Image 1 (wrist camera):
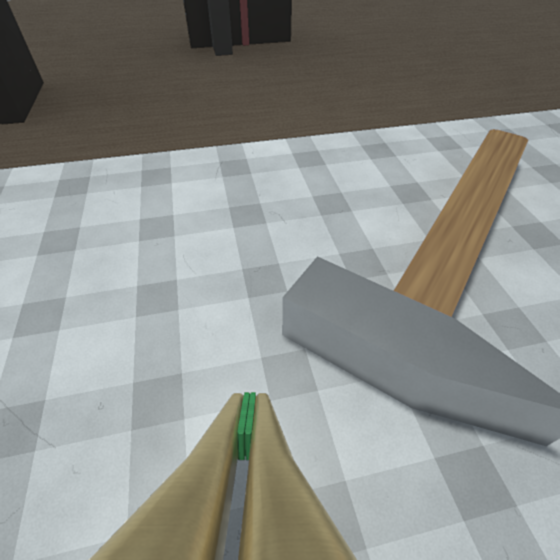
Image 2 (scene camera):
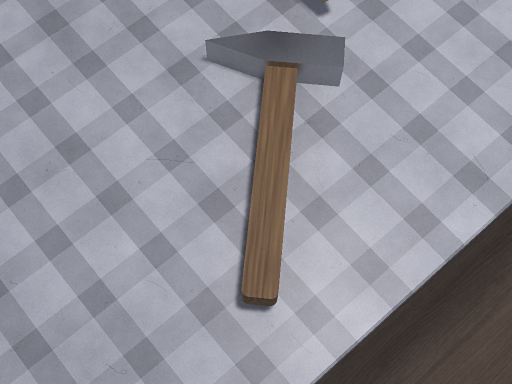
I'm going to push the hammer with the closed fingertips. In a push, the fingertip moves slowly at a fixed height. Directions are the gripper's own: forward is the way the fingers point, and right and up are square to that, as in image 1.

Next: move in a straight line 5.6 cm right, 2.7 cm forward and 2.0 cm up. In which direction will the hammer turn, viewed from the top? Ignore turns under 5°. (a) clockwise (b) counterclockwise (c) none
c
